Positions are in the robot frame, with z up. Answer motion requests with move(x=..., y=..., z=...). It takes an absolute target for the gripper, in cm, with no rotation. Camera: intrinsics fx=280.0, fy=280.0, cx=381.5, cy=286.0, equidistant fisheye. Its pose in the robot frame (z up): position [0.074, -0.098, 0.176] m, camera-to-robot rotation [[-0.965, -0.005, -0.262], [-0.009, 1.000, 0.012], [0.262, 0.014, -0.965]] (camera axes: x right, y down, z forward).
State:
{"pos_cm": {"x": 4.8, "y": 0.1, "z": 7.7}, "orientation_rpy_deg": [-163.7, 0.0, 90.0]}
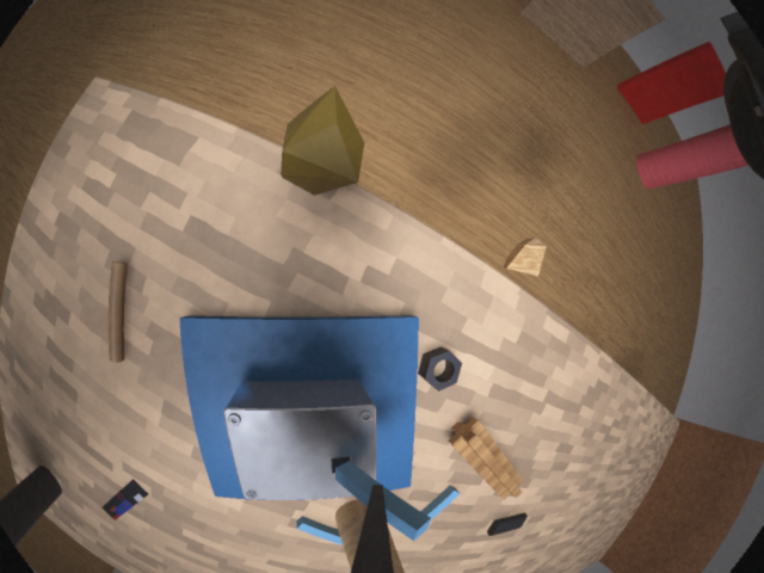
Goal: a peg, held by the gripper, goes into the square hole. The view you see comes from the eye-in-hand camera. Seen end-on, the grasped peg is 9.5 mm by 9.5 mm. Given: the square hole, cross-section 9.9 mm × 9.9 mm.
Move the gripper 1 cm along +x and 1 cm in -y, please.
move(x=5.8, y=-0.9, z=7.7)

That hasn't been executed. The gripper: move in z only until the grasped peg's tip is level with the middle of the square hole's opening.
move(x=4.8, y=0.1, z=7.4)
